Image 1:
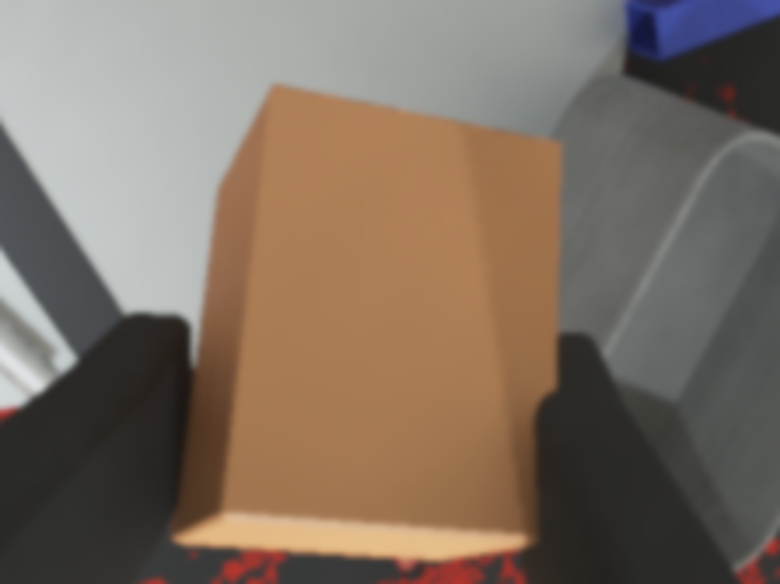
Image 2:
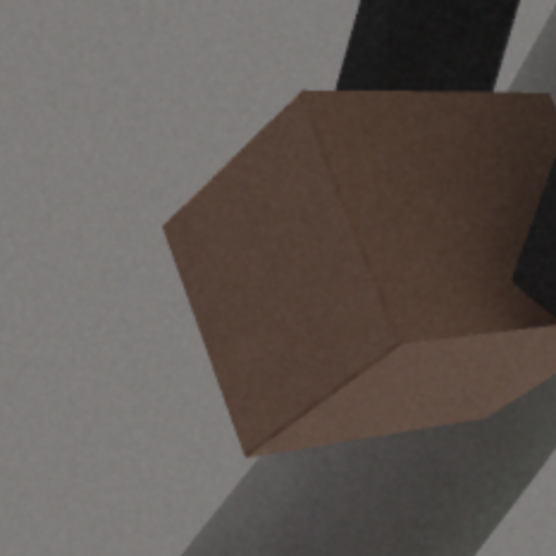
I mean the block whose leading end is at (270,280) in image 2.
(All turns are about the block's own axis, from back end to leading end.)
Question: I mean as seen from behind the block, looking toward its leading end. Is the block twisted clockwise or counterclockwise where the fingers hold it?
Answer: clockwise
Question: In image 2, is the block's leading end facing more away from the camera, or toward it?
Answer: toward
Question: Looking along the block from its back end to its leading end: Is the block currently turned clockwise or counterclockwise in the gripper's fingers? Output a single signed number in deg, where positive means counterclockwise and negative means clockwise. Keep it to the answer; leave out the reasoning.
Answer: -20
